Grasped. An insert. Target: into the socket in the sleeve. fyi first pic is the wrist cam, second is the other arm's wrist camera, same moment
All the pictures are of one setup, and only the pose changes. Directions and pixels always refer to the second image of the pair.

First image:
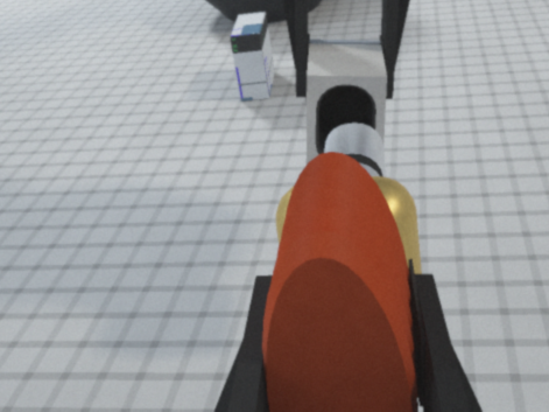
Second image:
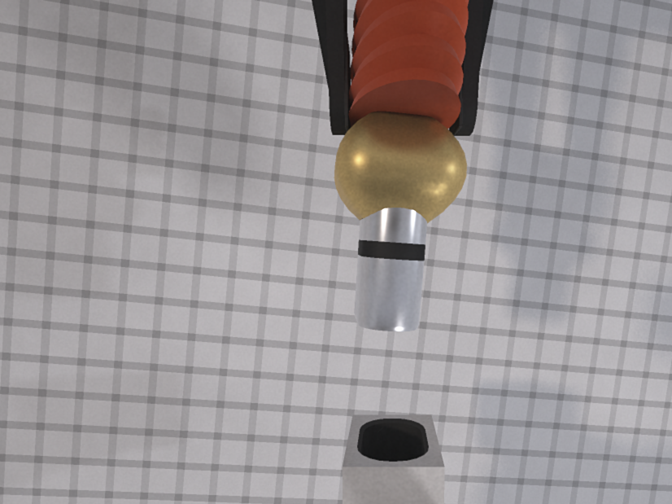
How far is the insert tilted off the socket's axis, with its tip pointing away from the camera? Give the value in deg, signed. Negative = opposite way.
0
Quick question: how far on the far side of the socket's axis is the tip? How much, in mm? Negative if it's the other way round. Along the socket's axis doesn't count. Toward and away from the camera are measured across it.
-5.4
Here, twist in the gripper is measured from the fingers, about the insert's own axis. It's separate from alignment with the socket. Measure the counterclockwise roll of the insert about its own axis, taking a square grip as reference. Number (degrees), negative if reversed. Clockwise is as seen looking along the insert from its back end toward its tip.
+5
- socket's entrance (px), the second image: (392, 437)

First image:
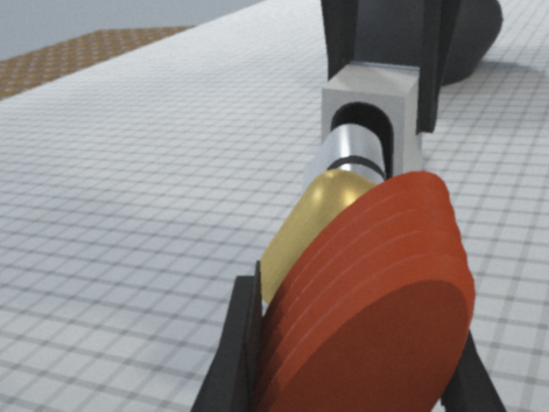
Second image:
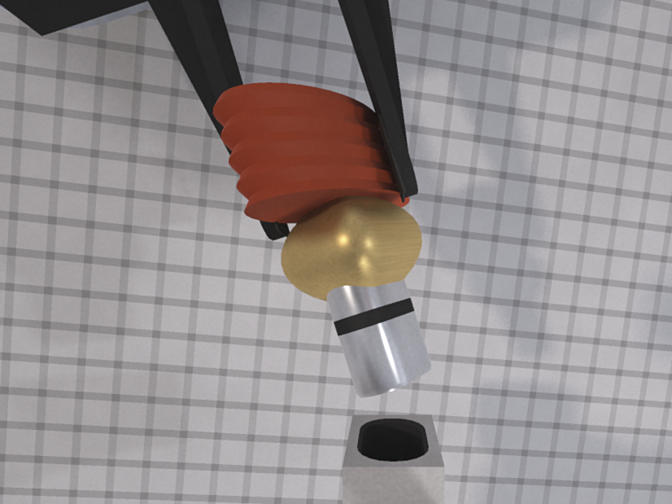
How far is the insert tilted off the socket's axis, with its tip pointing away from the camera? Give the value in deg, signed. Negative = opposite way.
-8
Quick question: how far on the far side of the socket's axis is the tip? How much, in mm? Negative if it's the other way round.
-2.1
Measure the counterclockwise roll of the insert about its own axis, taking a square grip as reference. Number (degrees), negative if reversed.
-32
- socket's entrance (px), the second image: (392, 437)

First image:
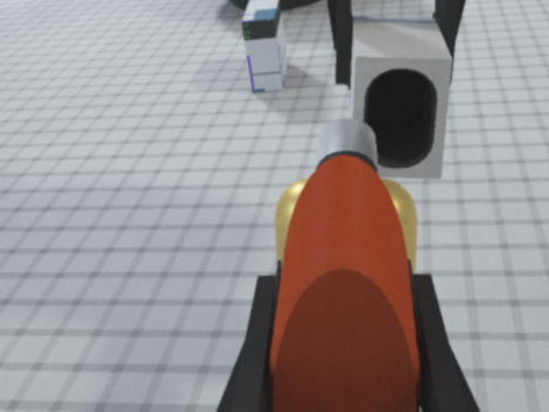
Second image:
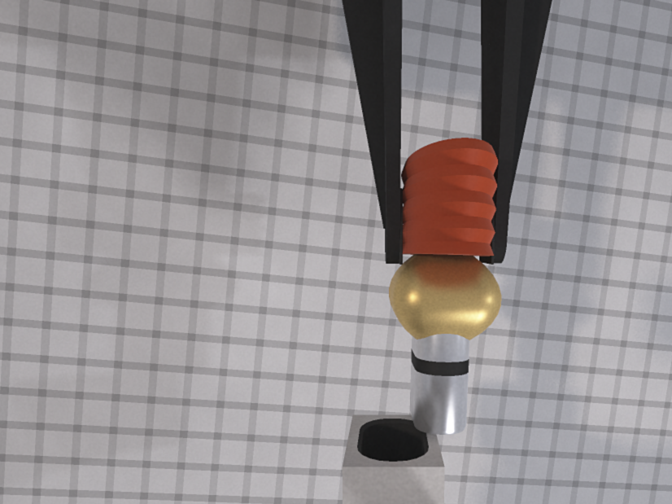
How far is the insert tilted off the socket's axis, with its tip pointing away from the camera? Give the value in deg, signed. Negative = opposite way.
-2
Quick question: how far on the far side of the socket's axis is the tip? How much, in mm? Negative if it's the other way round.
+9.7
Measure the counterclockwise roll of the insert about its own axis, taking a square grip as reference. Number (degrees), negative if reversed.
0
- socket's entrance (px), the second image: (392, 437)

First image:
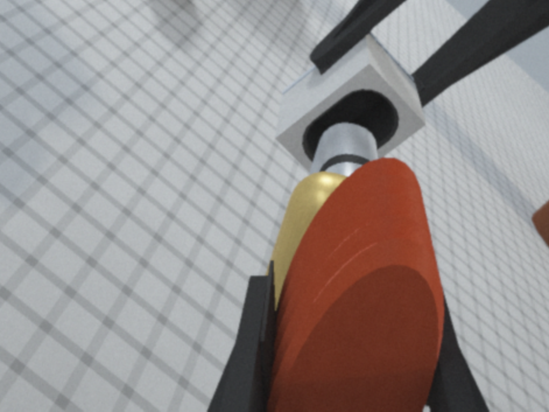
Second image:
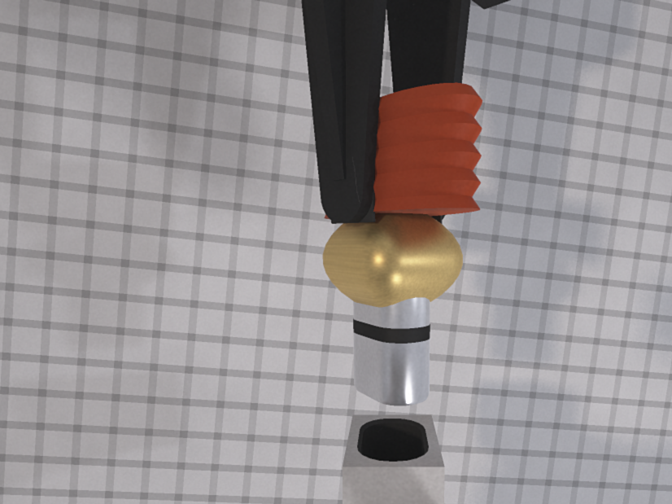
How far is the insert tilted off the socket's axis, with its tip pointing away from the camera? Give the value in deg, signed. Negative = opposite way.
0
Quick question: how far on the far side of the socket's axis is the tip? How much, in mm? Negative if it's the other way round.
+3.2
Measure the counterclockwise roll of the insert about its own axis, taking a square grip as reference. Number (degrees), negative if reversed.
-17
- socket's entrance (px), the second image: (392, 437)
